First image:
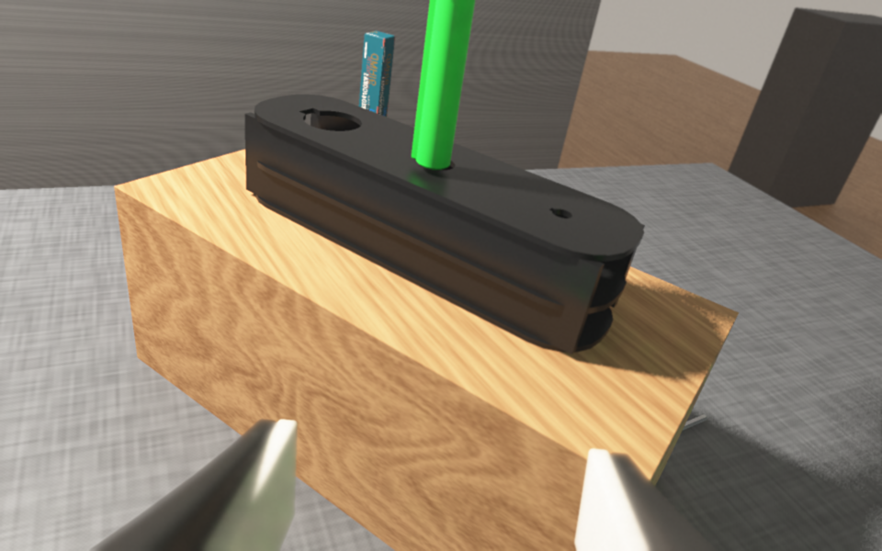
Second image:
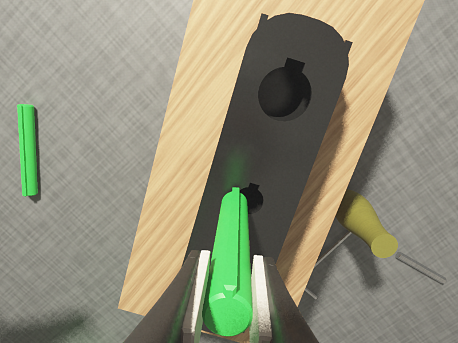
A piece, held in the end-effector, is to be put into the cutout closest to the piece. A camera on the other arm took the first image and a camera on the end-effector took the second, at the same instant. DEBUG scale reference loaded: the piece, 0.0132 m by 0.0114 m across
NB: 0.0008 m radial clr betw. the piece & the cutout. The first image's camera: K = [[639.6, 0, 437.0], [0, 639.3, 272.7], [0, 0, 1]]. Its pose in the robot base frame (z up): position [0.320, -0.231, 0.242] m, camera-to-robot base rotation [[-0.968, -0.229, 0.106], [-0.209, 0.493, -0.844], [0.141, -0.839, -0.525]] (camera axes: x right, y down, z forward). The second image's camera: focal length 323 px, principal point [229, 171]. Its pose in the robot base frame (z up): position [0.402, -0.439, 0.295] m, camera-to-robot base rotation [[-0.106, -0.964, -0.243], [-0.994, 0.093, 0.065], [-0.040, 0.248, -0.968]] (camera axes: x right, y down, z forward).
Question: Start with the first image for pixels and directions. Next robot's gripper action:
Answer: Turn the piece 12° clockwise, as seen from its tail end. Shift the piece 1.2 mm right and 6.4 mm away from the camera. Then push it straight in.
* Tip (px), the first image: [433, 163]
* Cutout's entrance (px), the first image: [436, 162]
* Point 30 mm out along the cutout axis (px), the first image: [449, 76]
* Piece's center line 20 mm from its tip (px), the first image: [441, 105]
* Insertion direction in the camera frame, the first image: [-0.14, 0.84, 0.53]
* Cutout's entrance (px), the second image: [249, 200]
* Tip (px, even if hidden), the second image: [234, 203]
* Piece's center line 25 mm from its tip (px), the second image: [233, 225]
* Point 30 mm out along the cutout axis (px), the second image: [250, 228]
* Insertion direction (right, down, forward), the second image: [0.04, -0.25, 0.97]
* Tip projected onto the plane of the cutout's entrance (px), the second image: [234, 201]
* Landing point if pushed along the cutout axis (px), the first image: [432, 169]
